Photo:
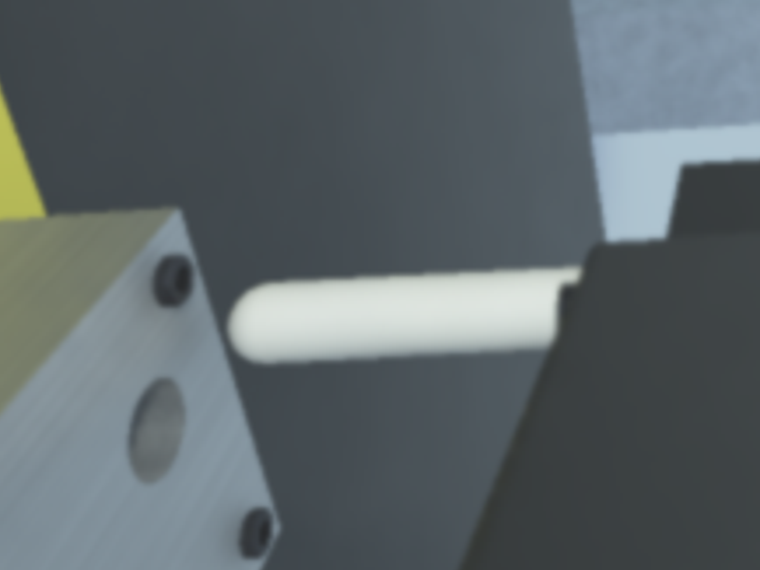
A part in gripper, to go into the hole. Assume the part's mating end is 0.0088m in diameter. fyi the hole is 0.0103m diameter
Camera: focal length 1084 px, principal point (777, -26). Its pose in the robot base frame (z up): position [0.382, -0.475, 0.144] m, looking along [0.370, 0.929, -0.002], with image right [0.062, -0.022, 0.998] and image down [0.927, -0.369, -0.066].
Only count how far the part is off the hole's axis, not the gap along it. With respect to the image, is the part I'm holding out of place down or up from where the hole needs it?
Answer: up

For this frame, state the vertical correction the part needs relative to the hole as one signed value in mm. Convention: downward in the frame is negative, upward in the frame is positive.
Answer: -10.3 mm

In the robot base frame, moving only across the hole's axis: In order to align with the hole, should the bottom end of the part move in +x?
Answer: yes

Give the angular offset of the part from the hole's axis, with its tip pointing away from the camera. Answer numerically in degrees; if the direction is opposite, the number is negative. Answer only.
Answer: -1

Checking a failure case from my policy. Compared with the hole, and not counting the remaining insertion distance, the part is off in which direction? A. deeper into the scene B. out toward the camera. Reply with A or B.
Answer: A

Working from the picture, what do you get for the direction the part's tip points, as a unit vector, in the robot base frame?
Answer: [-0.02, -0.01, -1.00]

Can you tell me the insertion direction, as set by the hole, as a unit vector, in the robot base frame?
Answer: [0.00, 0.00, -1.00]

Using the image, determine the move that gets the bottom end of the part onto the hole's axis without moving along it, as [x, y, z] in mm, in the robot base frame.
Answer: [2.0, -13.6, 0.0]
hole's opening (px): (157, 429)
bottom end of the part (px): (233, 324)
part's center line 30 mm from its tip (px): (496, 311)
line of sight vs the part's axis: 64°
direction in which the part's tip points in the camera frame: [-1.00, 0.05, -0.01]
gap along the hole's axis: 2.3 mm
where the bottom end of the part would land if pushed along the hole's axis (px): (213, 325)
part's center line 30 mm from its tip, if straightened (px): (495, 307)
